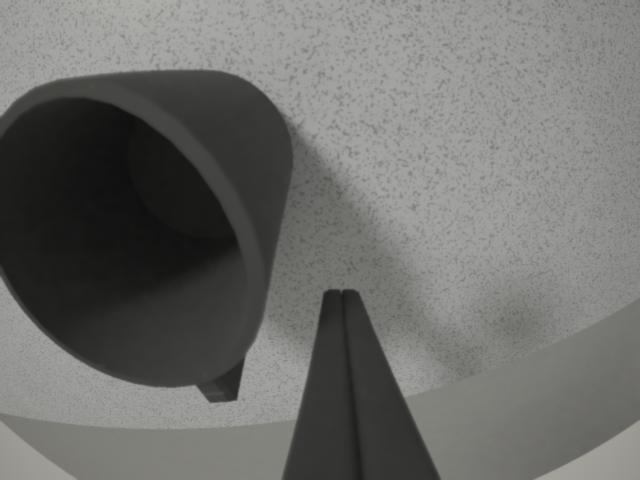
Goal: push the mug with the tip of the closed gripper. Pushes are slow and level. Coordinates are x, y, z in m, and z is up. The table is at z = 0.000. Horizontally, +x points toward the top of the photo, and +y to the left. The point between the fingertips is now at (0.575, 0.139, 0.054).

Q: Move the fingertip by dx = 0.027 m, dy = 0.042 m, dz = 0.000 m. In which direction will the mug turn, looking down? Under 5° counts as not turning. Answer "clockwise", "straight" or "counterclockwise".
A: counterclockwise

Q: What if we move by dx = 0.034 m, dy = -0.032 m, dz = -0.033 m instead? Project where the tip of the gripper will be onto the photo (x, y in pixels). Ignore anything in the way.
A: (417, 169)

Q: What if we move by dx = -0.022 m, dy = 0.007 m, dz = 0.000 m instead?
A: (320, 337)

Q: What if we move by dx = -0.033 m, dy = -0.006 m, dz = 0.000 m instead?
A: (351, 356)
